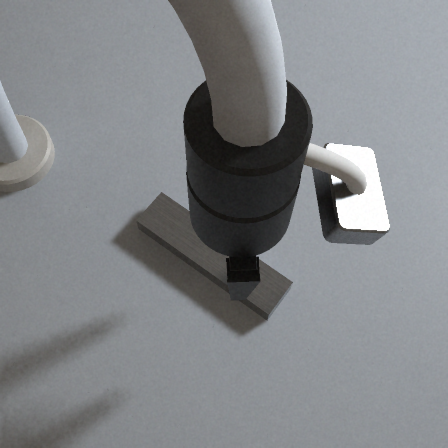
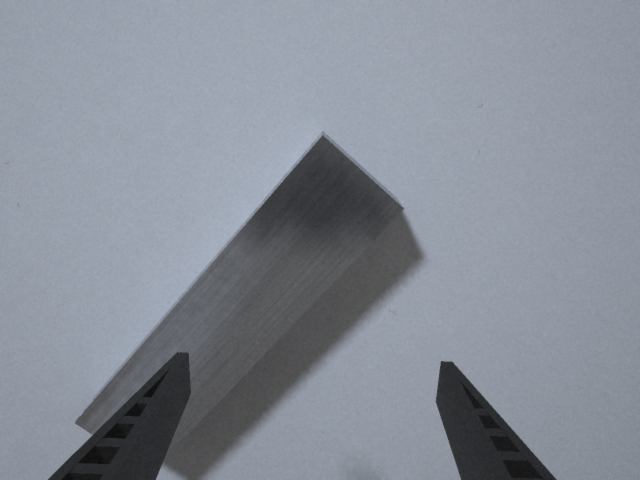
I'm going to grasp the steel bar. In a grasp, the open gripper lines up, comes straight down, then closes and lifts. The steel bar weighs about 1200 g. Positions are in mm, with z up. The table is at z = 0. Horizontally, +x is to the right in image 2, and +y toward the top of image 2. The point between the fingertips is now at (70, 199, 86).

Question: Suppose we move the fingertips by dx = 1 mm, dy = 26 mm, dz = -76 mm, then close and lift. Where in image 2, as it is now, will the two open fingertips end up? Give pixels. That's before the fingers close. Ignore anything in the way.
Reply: (237, 212) and (400, 218)

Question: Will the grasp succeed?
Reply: No
